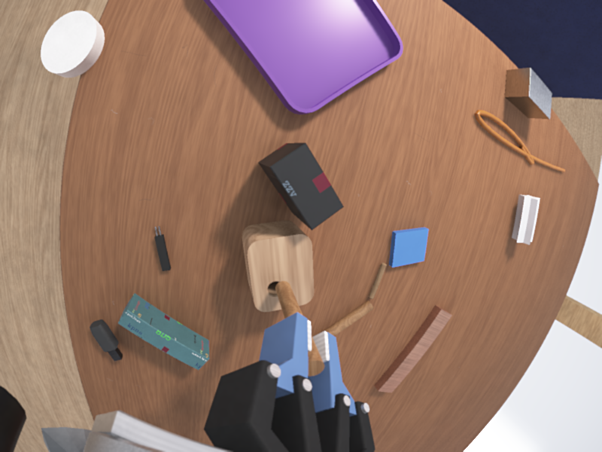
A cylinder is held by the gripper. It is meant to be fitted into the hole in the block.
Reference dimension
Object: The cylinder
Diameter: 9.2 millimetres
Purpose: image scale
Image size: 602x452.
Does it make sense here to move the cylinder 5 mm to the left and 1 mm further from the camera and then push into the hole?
No. Tilt the cylinder's rear end 3° to the right, pivoting on its tip. Then make that move, and slide it straight in.
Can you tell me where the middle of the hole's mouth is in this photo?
(275, 289)
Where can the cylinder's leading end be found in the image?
(283, 287)
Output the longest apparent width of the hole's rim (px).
16
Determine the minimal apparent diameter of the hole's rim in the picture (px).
13
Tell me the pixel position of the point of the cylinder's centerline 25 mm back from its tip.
(291, 310)
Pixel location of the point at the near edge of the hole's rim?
(272, 282)
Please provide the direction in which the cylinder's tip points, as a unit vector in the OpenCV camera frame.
[-0.23, -0.29, 0.93]
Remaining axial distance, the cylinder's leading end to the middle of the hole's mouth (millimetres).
5 mm
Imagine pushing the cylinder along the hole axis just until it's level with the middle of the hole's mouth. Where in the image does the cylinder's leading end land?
(281, 284)
